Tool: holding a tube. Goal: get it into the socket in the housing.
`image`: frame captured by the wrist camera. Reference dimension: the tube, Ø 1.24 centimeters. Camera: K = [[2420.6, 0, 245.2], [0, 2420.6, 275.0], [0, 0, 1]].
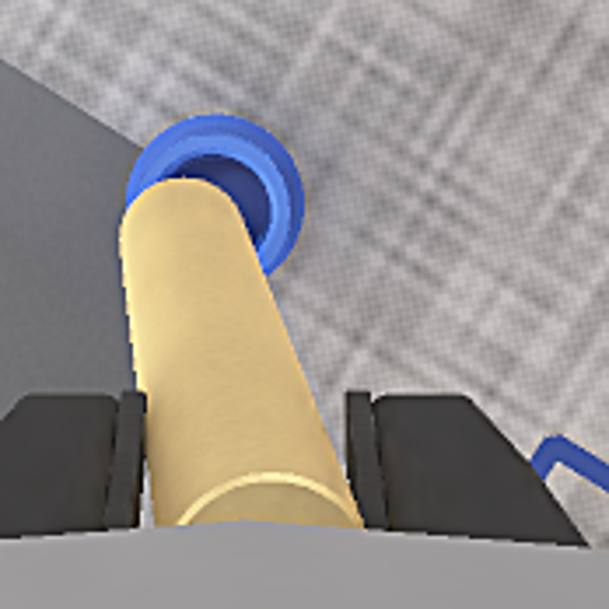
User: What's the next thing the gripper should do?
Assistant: Swing the tube's tail end 4.3° to the left and 7.3° toward the top of the picture, pivoting on its tip. Move the tube 2.7 mm to the right and 1.4 mm toward the top of the picture. Then guide it straight in.
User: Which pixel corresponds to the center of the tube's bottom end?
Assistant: [182, 239]
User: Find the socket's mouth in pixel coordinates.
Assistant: [213, 212]
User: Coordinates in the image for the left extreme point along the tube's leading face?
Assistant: [119, 240]
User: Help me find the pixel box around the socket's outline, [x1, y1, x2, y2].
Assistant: [154, 154, 271, 271]
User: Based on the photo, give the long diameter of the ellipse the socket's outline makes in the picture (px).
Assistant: 117 px
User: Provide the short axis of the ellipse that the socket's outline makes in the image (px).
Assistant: 116 px
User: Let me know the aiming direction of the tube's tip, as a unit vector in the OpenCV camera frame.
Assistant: [-0.07, -0.21, 0.98]
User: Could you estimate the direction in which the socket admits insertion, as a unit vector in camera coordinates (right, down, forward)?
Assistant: [0.00, -0.08, 1.00]
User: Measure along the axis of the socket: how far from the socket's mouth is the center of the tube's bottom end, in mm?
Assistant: Can't tell exactly from nearly end-on: roughly 10 to 37 mm. A side view would help.
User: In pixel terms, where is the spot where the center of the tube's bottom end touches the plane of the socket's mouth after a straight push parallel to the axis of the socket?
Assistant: [188, 226]
